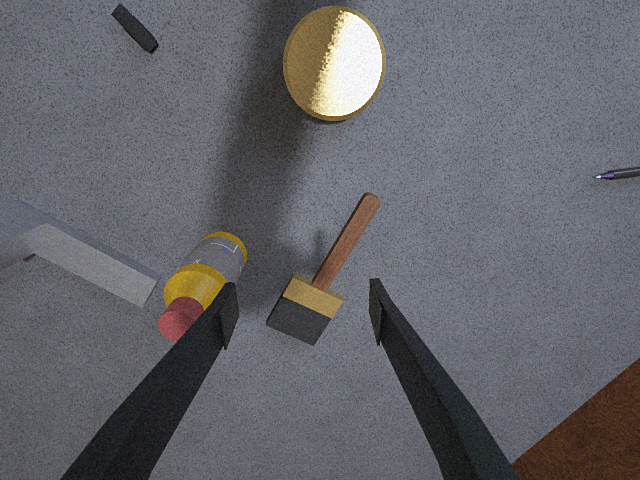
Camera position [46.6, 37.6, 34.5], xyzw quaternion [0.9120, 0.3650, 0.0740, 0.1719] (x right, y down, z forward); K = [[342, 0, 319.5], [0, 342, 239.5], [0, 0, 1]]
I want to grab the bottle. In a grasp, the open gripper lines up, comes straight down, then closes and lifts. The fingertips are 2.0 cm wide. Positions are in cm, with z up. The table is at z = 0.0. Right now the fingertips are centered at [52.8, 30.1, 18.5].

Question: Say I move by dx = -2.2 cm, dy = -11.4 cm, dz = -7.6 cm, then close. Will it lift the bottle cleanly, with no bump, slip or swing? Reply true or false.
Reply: true
